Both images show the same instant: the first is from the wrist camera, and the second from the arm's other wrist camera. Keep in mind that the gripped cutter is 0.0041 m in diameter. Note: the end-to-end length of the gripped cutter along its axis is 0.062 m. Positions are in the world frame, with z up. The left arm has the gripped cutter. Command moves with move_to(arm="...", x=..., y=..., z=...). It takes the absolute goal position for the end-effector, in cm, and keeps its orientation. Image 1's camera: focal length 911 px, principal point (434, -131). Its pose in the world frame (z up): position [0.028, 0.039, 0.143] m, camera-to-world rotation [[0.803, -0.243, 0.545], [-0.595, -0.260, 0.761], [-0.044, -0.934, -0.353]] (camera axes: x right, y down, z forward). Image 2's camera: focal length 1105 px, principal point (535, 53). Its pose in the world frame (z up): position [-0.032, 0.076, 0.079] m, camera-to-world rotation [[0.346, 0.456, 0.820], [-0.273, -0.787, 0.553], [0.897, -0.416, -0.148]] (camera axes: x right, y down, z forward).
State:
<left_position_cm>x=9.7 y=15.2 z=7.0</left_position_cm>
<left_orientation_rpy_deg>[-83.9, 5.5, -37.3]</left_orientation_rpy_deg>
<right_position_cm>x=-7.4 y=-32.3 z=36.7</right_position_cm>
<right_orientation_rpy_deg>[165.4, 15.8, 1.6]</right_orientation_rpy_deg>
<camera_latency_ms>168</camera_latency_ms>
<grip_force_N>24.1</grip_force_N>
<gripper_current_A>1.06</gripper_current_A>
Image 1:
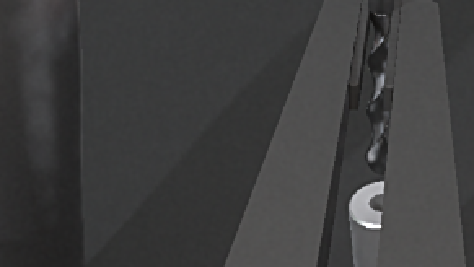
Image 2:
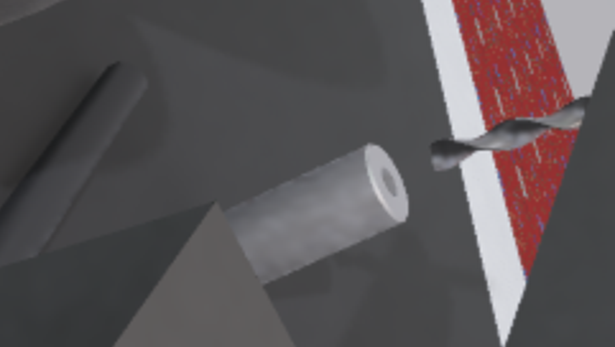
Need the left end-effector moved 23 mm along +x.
move_to(arm="left", x=12.0, y=15.2, z=7.0)

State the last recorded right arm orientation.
[165.4, 15.8, 1.6]
